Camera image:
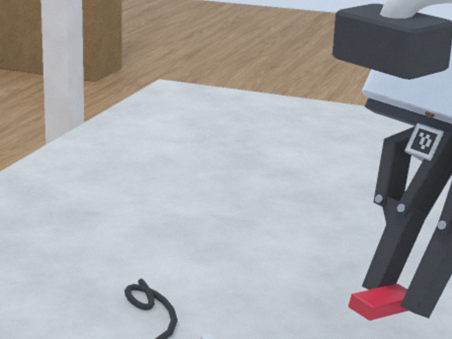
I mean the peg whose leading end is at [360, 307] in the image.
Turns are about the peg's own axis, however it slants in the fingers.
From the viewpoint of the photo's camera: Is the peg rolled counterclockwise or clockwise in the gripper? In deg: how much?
4° clockwise
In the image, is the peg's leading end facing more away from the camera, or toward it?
Toward
